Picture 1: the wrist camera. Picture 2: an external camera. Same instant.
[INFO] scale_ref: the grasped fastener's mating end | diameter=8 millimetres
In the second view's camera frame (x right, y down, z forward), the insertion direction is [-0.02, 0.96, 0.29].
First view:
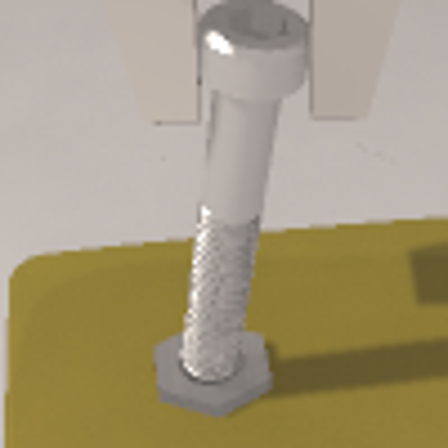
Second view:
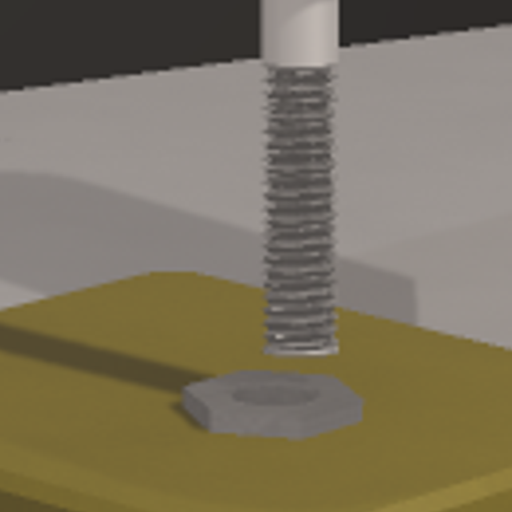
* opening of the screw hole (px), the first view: (211, 361)
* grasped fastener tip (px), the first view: (209, 359)
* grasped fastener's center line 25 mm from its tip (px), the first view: (228, 225)
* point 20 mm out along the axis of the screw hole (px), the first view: (204, 250)
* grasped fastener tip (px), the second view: (300, 353)
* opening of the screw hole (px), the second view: (273, 392)
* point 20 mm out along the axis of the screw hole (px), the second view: (276, 198)
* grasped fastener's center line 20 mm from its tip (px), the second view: (300, 154)
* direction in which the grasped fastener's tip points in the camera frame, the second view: [0.00, 0.99, 0.13]
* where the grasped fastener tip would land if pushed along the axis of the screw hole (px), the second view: (299, 387)
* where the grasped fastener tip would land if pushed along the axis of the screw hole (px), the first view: (210, 378)
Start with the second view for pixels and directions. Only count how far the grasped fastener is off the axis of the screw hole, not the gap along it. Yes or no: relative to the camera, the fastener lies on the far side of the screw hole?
Yes
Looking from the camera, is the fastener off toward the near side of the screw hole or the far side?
Far side
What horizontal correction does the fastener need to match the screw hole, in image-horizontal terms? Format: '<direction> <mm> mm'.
left 2.7 mm
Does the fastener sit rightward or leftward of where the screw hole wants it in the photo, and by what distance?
Rightward, 2.7 mm
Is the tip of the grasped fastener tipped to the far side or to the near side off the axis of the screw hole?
near side
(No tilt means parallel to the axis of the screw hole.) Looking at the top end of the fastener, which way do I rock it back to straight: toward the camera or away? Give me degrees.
Toward the camera, 10°
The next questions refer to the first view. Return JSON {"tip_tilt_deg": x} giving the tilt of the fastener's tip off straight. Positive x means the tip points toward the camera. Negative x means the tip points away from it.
{"tip_tilt_deg": -6}
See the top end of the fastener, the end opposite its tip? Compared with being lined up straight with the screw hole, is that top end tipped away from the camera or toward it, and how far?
Toward the camera, 6 degrees.
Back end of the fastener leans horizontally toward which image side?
Right
